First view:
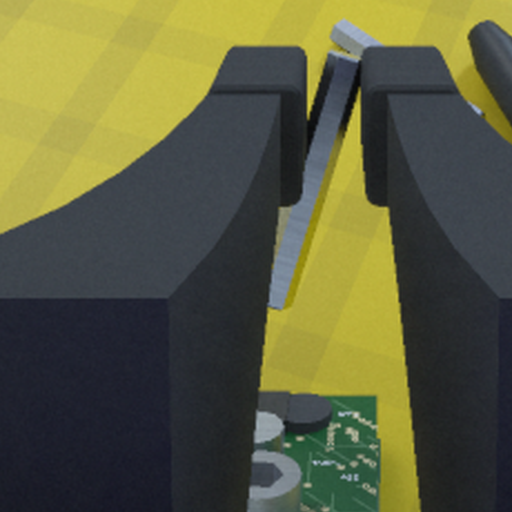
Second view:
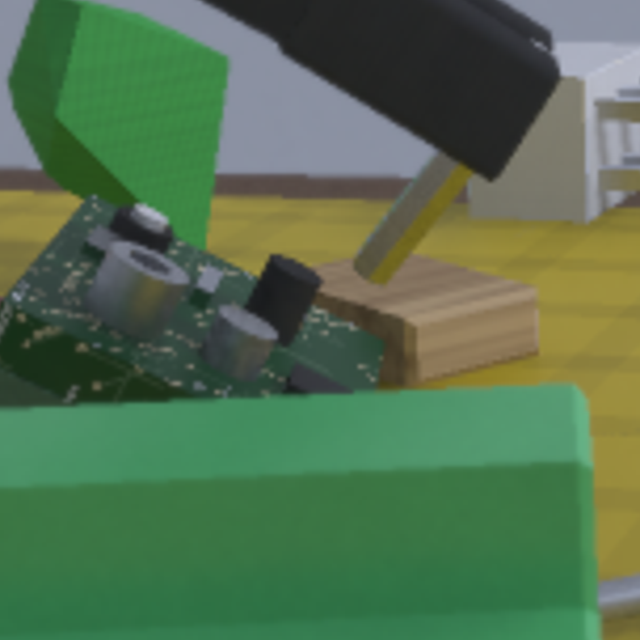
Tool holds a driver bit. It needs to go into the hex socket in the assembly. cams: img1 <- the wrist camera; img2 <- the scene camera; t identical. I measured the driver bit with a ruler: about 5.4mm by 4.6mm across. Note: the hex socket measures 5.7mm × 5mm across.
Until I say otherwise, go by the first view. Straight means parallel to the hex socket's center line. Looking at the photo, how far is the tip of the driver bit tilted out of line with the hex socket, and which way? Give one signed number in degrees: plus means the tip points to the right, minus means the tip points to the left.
-18°
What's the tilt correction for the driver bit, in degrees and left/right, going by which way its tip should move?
18° right
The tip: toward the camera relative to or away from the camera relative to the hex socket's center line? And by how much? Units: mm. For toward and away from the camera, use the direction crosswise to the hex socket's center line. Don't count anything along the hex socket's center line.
away, 22.6 mm
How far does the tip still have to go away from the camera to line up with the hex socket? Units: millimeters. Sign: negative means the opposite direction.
-22.6
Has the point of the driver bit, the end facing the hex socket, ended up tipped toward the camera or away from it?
Toward the camera
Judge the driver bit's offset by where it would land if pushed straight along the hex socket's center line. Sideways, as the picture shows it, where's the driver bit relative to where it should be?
Too far right
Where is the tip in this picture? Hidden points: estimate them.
(272, 303)
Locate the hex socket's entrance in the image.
(259, 474)
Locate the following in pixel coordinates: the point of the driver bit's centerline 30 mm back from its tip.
(338, 88)
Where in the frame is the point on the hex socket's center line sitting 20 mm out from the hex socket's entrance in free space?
(256, 316)
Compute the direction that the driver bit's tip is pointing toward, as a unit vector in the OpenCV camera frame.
[-0.29, 0.95, 0.08]
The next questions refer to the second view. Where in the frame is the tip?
(369, 271)
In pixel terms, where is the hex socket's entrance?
(150, 262)
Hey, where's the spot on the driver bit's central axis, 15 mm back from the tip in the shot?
(440, 179)
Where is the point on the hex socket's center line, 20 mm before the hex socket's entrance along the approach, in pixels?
(226, 109)
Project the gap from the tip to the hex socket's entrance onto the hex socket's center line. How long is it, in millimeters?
10.6 mm
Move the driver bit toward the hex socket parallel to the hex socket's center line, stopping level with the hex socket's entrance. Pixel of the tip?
(328, 350)
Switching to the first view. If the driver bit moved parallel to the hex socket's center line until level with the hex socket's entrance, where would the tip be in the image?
(273, 376)
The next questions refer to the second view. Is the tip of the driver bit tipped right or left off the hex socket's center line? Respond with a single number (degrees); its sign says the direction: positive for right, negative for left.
-9
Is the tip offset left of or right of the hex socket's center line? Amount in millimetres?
right, 22.7 mm
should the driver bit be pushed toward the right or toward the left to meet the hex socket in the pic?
toward the left
